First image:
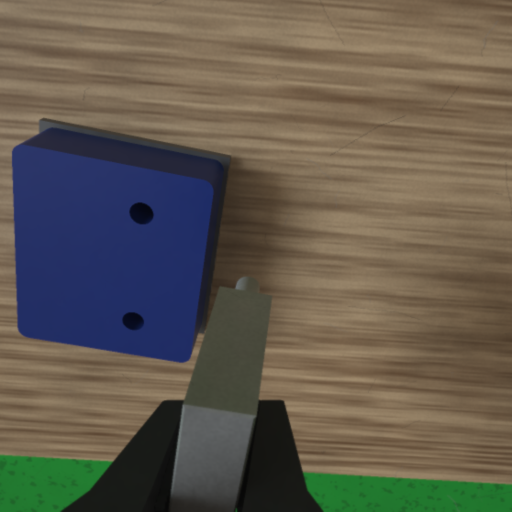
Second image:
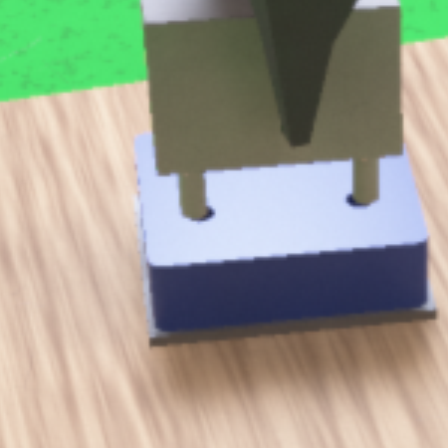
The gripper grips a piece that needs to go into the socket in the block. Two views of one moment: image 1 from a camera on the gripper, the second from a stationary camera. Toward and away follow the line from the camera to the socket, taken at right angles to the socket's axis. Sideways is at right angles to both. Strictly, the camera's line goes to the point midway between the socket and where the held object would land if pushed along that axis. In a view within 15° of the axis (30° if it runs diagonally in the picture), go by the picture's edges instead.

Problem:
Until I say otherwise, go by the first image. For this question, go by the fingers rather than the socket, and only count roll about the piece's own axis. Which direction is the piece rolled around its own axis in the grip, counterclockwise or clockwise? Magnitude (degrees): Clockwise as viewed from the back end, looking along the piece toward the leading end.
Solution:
11.8° clockwise
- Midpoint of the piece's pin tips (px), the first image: (237, 344)
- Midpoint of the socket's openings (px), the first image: (137, 270)
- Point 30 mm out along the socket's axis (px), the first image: (102, 326)
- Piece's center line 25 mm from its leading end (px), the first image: (223, 410)
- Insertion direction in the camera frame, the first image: [0.00, -0.43, 0.90]
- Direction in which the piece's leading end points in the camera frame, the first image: [0.00, -0.43, 0.90]
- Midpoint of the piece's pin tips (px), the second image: (280, 205)
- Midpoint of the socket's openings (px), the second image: (280, 206)
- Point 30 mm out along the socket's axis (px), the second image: (275, 102)
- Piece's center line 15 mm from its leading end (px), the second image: (278, 150)
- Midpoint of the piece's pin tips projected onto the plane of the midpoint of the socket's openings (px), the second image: (285, 293)
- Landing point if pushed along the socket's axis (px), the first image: (247, 297)

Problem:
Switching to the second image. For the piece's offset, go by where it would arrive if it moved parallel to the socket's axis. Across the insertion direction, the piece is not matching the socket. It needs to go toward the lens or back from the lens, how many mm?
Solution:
Back from the lens, 35.0 mm.

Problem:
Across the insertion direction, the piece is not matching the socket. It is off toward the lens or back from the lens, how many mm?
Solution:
Toward the lens, 35.0 mm.

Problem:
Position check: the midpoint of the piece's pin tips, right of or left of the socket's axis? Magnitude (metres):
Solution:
0.0001 m right
